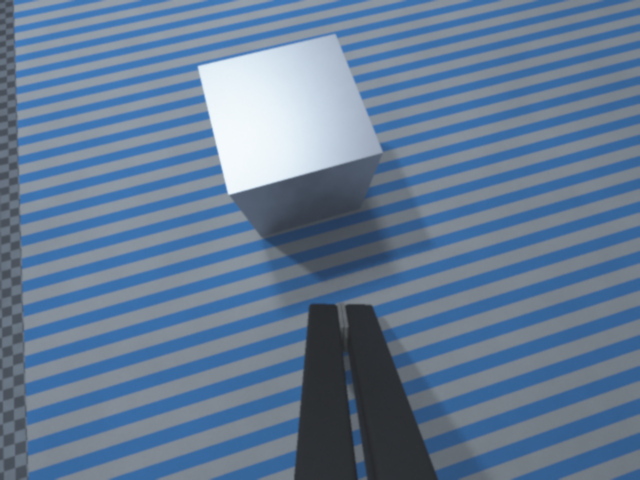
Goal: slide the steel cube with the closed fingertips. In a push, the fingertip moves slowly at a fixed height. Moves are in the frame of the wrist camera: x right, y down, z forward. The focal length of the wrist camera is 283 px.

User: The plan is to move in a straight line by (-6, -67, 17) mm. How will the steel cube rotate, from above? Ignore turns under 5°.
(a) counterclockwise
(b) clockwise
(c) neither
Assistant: a

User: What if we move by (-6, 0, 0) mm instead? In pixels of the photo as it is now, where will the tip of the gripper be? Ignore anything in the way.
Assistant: (327, 313)

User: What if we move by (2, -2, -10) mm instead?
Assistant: (346, 315)
